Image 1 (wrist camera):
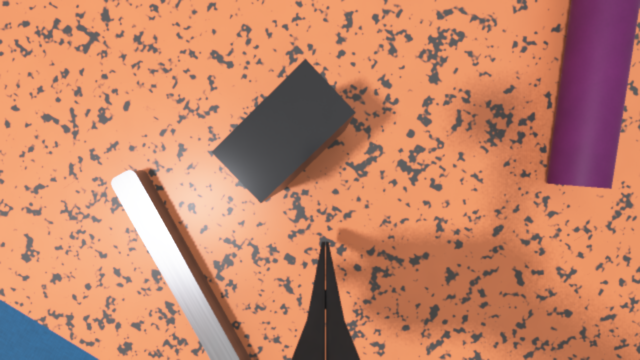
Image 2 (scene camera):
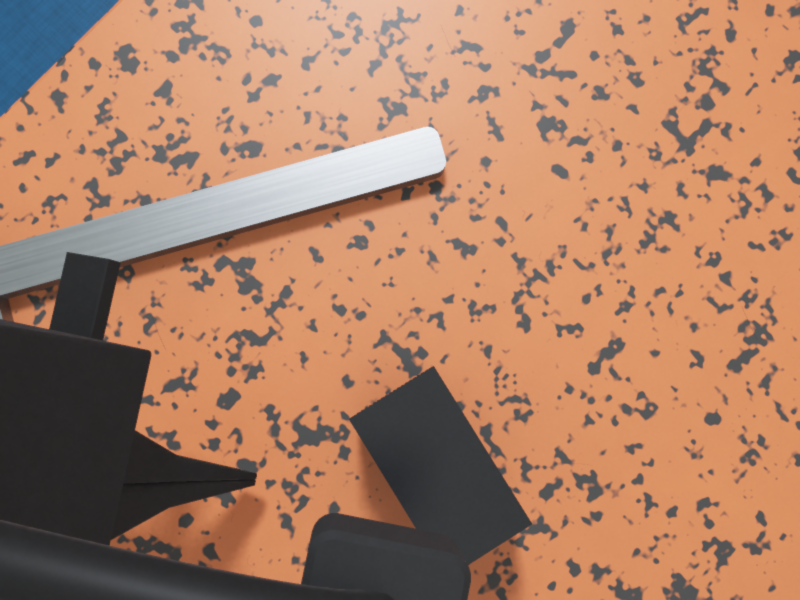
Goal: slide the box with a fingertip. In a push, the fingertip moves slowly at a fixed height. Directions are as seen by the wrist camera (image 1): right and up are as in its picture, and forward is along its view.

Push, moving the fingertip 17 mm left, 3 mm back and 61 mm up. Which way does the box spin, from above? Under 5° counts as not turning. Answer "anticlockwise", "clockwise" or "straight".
straight

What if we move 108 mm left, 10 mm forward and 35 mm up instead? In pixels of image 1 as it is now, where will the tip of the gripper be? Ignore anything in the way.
[170, 192]

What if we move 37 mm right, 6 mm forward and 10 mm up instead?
[378, 228]

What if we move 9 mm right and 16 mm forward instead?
[337, 240]
